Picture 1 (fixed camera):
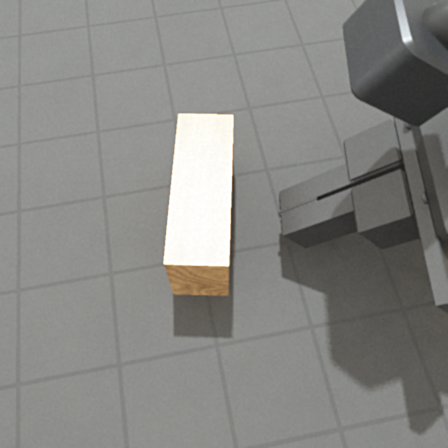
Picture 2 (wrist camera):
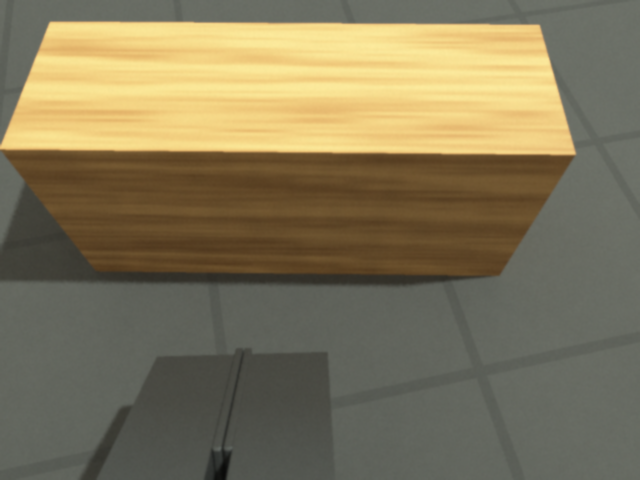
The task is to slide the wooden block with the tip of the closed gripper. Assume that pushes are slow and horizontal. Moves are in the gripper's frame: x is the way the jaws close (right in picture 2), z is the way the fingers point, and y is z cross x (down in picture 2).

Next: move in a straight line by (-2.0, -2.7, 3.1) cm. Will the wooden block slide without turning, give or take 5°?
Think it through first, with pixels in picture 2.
The push goes from (248, 403) to (147, 177).
In picture 2, it goes mostly up.
The center of mass is at (295, 160). Projected to the push's height, it's at (296, 176).
The push's line passes left of the center of mass.
Pushing up, left of the center of mass, turns it clockwise.
Answer: No.
